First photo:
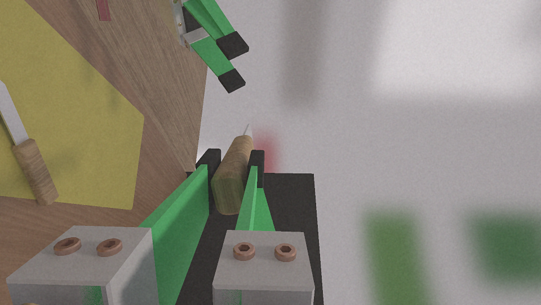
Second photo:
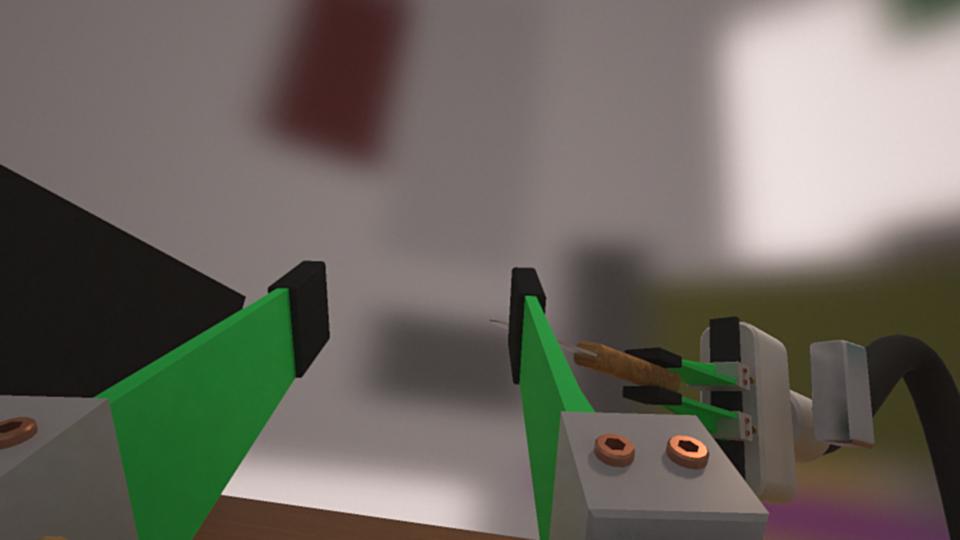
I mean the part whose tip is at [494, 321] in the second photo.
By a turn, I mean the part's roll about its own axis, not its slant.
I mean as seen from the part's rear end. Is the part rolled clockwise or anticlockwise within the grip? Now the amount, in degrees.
anticlockwise, 11°

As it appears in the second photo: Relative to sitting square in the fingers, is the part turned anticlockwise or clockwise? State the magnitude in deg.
clockwise, 11°

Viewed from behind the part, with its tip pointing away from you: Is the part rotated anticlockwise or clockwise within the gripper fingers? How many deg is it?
anticlockwise, 11°

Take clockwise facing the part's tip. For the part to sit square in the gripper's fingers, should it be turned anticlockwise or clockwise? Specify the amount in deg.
anticlockwise, 11°
